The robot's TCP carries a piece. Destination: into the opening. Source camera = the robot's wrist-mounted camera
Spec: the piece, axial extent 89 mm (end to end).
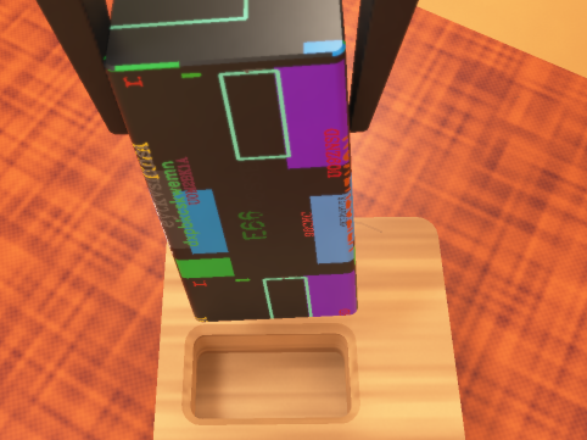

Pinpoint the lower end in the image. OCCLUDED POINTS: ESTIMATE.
(275, 281)
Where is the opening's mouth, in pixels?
(270, 372)
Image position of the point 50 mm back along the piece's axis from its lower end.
(251, 158)
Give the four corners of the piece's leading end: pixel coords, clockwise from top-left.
(200, 251), (351, 243), (356, 313), (196, 321)
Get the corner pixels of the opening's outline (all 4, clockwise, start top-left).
(193, 332), (347, 330), (352, 414), (189, 416)
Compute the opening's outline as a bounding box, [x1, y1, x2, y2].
[189, 330, 352, 416]
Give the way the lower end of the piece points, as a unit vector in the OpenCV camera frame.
[0.09, 0.66, 0.75]
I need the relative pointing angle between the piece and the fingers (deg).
9°
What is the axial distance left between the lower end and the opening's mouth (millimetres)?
24.8 mm
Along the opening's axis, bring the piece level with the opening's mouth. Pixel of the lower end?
(275, 320)
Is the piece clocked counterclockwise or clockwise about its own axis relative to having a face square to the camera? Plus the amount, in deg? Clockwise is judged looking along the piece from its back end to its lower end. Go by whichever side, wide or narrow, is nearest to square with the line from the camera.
Clockwise, 10°
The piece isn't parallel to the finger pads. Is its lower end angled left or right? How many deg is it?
Right, 5°
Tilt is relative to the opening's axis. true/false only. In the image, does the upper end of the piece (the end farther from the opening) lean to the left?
true
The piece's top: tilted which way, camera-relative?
Away from the camera.
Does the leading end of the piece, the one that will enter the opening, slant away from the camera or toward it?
toward
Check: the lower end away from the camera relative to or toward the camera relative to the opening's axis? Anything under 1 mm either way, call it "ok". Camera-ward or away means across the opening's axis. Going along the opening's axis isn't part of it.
Away
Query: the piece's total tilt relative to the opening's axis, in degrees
6°
